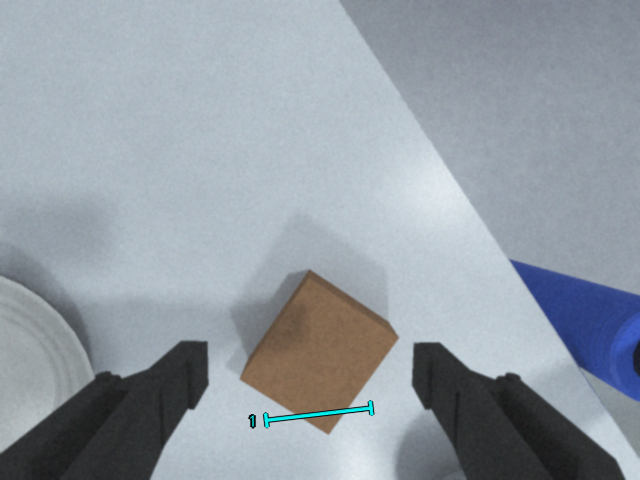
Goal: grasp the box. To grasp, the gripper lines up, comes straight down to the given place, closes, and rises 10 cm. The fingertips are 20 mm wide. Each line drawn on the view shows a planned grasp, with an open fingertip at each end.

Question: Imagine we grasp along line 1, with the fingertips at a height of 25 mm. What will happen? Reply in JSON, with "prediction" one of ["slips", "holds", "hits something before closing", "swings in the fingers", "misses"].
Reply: {"prediction": "slips"}
